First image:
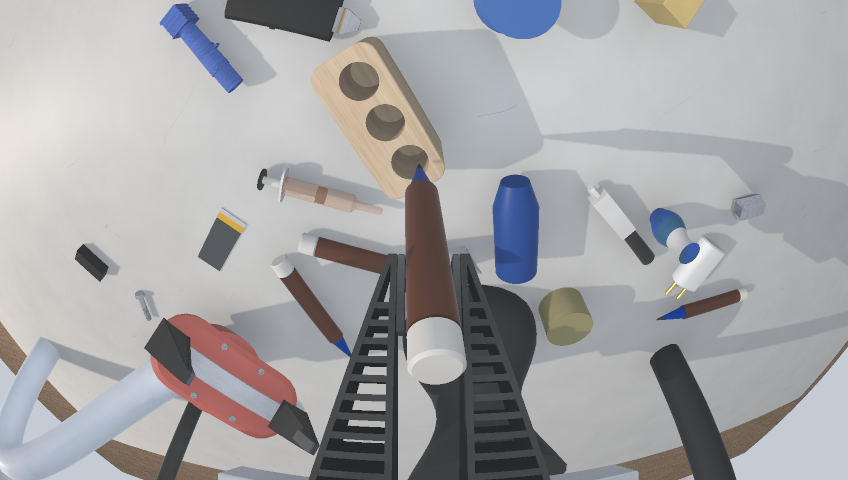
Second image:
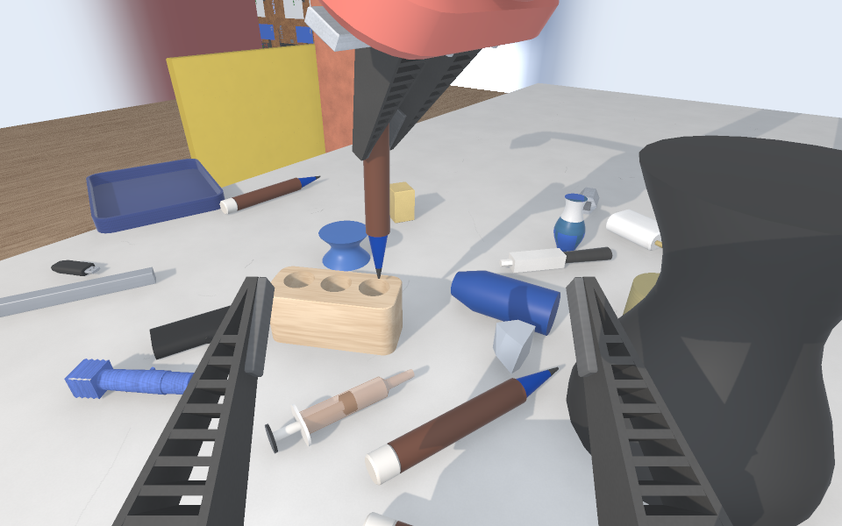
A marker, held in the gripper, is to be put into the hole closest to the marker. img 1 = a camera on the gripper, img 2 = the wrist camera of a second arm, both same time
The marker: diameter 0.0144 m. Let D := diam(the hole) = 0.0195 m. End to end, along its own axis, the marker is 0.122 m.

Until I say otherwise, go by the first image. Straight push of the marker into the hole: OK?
Not yet. Move the marker 4.6 mm left. Then push it straight in.
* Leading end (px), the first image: [419, 165]
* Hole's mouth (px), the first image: [410, 162]
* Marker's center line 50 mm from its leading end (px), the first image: [423, 216]
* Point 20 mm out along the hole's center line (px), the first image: [409, 179]
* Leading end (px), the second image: [378, 278]
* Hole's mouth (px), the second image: [374, 287]
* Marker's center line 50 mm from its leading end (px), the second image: [377, 203]
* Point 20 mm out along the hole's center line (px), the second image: [372, 259]
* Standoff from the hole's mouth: 4.3 mm
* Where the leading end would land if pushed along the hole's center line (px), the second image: [379, 283]
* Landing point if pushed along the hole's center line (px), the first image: [419, 162]
